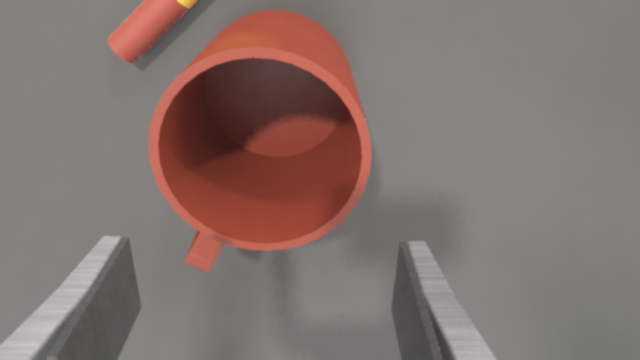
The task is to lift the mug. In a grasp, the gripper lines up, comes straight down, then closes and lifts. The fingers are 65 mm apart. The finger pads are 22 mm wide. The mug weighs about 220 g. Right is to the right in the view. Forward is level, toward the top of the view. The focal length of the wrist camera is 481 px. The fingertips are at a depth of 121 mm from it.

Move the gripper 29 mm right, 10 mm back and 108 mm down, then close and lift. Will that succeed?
Yes.
